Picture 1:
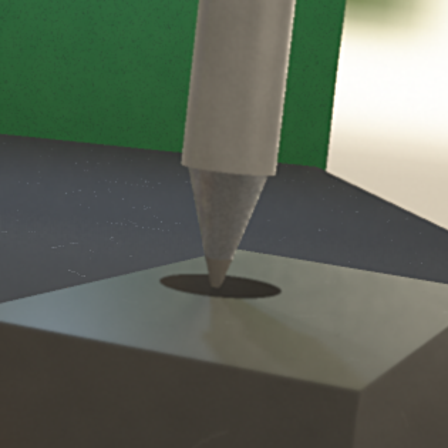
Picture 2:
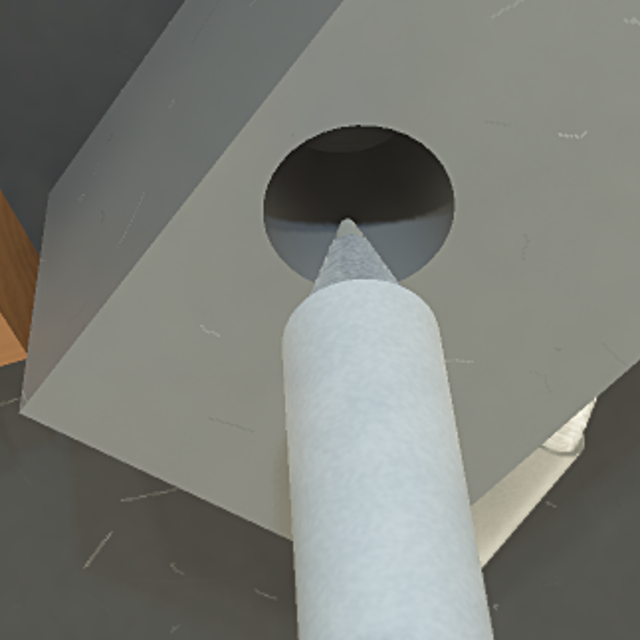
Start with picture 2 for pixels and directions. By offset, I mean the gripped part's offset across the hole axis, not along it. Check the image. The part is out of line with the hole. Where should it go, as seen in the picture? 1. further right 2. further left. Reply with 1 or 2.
1

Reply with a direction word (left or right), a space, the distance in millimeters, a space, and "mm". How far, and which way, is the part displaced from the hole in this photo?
left 1.6 mm

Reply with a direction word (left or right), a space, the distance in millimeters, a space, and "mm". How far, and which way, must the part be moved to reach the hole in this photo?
right 1.6 mm

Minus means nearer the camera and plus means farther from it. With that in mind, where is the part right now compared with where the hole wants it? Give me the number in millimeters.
+1.5 mm

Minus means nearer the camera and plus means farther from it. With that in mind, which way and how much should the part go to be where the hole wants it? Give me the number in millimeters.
-1.5 mm
